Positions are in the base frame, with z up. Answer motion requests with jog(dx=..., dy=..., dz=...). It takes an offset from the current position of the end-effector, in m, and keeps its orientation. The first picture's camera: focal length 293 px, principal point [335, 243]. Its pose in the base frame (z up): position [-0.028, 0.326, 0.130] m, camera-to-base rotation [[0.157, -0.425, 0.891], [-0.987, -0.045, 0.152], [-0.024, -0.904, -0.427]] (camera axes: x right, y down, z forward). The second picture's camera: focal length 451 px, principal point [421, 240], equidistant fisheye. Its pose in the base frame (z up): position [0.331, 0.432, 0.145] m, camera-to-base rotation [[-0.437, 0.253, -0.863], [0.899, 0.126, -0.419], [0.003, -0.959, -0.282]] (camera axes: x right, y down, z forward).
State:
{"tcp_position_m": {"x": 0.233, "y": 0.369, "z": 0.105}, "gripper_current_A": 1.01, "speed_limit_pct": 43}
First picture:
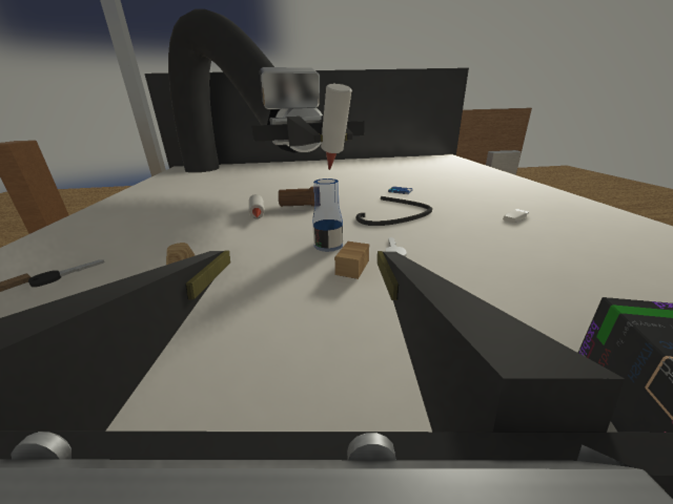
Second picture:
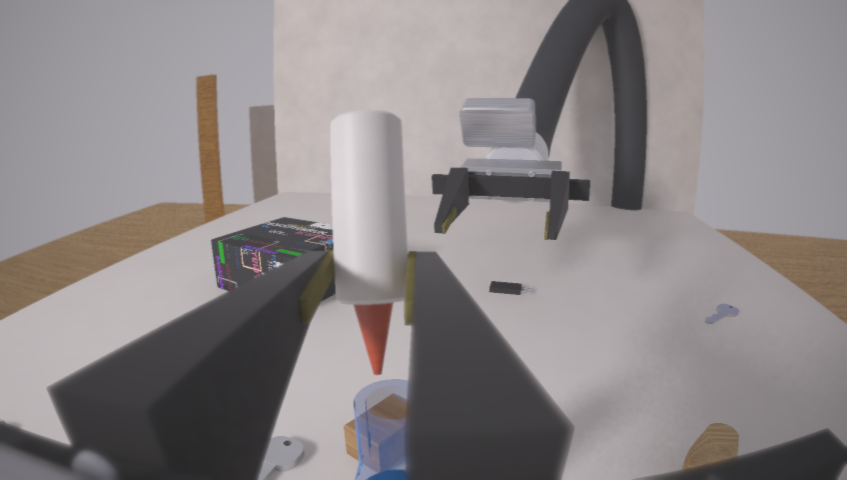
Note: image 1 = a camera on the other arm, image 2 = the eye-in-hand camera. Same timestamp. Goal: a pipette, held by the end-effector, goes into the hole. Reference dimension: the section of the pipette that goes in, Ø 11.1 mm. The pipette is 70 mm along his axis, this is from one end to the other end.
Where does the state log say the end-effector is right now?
{"x": 0.233, "y": 0.369, "z": 0.105}
